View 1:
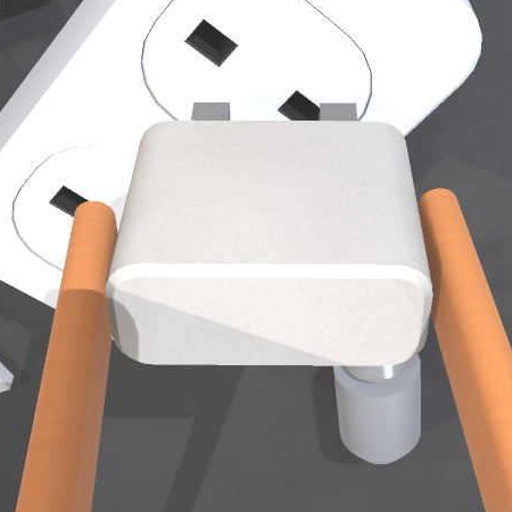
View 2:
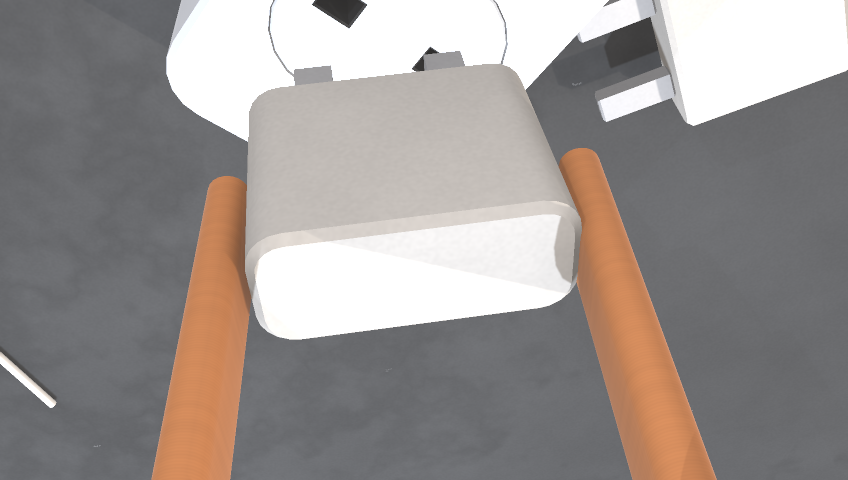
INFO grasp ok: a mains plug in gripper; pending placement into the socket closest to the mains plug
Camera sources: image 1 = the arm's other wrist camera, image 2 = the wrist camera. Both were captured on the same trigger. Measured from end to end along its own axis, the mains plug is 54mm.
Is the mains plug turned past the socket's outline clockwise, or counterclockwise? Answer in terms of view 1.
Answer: counterclockwise

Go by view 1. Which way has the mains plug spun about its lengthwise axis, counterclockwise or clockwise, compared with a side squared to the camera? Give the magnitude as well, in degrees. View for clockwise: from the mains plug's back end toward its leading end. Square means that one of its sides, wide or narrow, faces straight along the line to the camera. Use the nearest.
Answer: 1.7° counterclockwise

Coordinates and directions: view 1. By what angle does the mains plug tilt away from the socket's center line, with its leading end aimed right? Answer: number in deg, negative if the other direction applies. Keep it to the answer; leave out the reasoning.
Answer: 2.4

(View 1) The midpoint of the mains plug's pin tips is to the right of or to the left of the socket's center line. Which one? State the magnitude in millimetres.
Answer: 2.7 mm right
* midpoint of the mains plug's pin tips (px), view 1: (274, 111)
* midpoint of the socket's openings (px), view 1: (258, 78)
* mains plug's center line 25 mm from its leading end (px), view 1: (272, 194)
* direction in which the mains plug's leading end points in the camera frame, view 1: [0.01, -0.65, 0.76]
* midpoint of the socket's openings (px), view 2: (390, 37)
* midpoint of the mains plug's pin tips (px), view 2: (378, 68)
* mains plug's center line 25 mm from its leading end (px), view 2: (393, 150)
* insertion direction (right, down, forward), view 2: [-0.09, -0.64, 0.76]
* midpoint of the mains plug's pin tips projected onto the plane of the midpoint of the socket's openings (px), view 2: (374, 37)
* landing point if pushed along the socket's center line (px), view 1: (273, 79)

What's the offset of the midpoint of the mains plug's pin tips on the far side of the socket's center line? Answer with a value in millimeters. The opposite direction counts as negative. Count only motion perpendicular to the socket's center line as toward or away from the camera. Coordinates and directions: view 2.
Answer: -0.4

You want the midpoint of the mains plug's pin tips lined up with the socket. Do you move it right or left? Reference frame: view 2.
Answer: right

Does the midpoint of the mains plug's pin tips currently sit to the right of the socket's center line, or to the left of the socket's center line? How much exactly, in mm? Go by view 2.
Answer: 2.7 mm left
